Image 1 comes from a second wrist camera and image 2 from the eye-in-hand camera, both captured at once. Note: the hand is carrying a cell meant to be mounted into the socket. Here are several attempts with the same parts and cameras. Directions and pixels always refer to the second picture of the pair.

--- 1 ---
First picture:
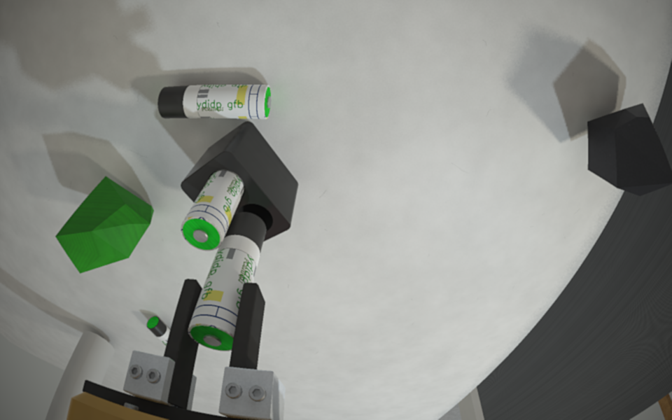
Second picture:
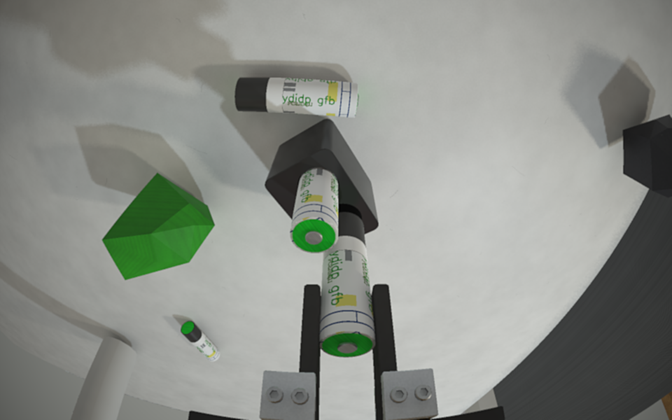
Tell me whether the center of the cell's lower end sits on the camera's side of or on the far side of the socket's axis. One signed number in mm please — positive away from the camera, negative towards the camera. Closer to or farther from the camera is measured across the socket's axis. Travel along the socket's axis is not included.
-6.0
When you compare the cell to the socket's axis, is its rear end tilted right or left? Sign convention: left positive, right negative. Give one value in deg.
0
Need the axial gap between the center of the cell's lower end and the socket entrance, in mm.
15.0

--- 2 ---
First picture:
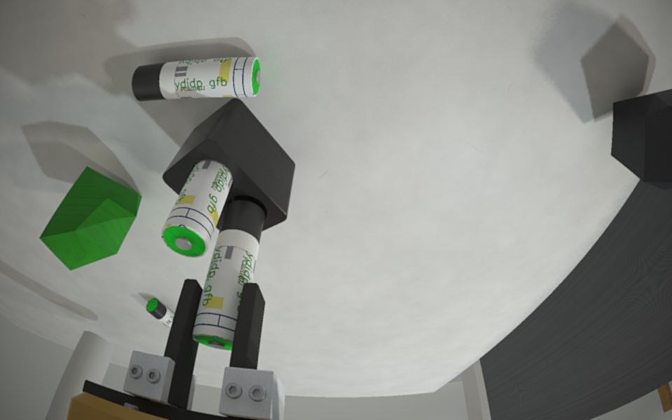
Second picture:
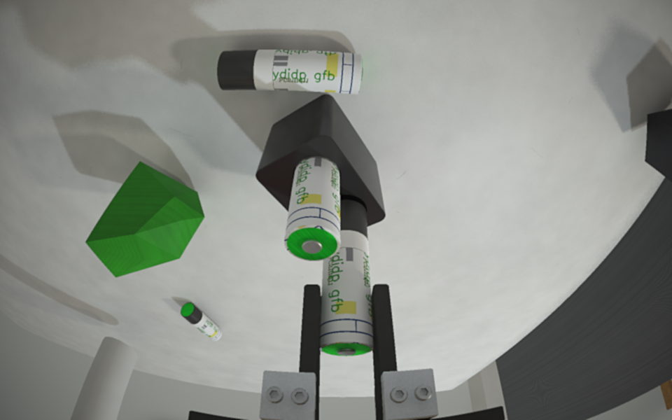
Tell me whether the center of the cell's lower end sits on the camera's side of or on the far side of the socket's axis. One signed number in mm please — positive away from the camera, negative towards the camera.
-0.6
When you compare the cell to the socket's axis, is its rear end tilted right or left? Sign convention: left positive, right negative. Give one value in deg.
1
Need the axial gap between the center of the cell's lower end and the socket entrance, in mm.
2.6

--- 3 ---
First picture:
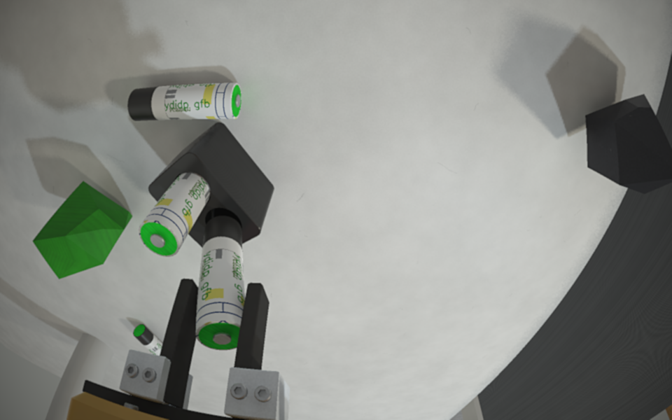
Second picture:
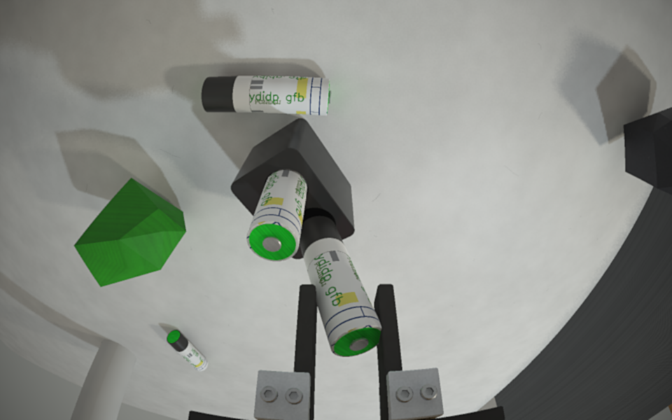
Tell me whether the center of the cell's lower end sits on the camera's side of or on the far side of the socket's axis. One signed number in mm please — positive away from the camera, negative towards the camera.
1.5
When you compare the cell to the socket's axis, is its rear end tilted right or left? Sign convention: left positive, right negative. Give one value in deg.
-15
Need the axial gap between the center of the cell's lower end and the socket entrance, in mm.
4.5

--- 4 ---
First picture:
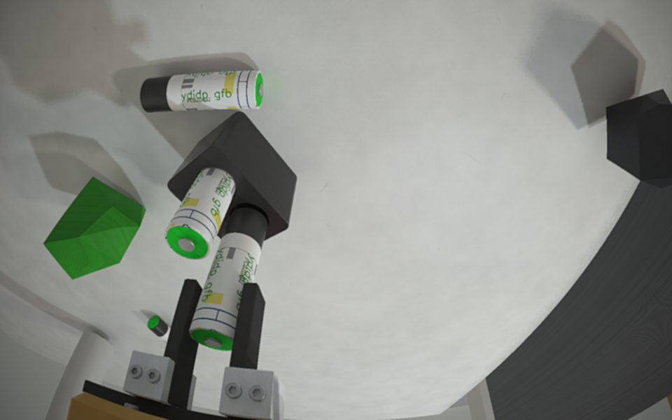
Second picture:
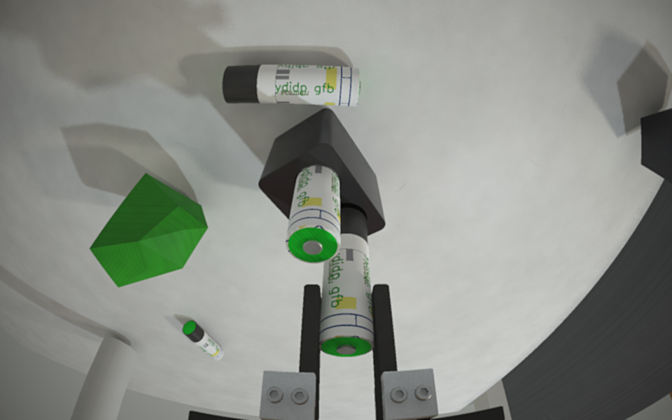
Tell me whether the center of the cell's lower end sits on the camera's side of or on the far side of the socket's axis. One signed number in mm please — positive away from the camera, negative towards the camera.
0.4
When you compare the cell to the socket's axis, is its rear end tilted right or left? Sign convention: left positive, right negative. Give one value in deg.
1
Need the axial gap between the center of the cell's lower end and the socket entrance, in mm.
1.9

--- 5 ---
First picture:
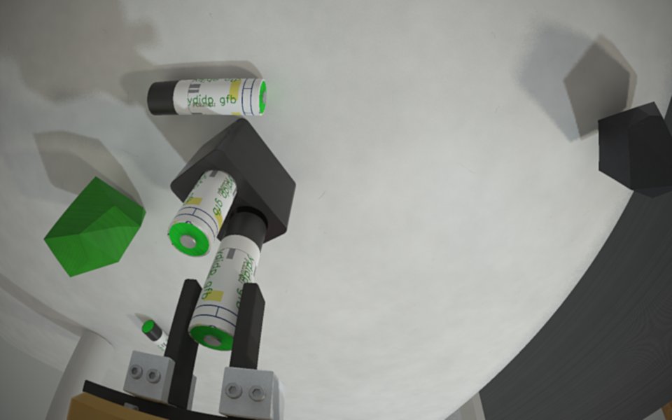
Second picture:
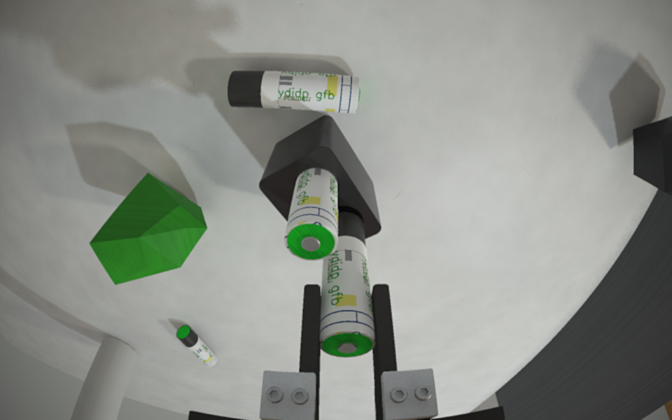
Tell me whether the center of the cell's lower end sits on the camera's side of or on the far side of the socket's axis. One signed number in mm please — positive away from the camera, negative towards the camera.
0.1
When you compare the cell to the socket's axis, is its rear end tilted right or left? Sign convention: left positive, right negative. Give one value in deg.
0
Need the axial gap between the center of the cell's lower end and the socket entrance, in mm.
4.3
